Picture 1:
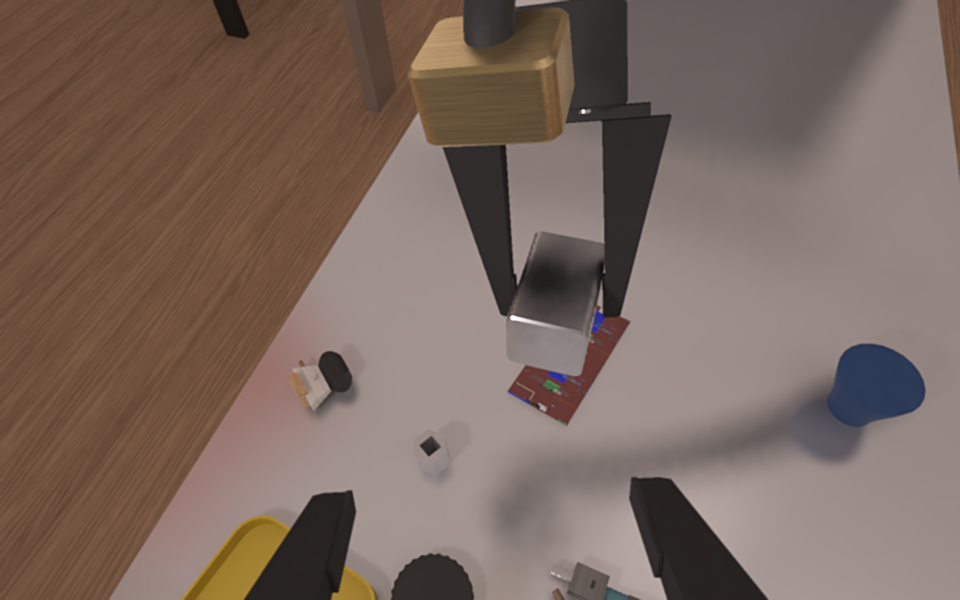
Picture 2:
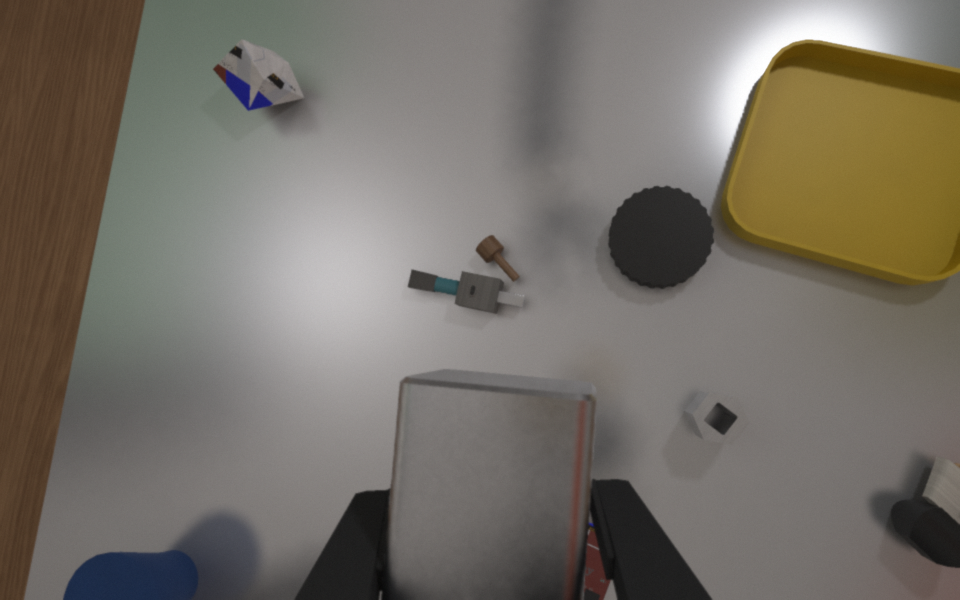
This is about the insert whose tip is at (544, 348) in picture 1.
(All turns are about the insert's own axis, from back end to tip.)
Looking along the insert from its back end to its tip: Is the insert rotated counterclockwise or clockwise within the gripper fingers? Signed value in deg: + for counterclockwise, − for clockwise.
9.9
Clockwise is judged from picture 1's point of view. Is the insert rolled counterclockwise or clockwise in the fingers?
clockwise
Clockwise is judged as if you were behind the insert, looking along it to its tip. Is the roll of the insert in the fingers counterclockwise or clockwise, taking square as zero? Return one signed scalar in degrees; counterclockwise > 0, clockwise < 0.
9.9
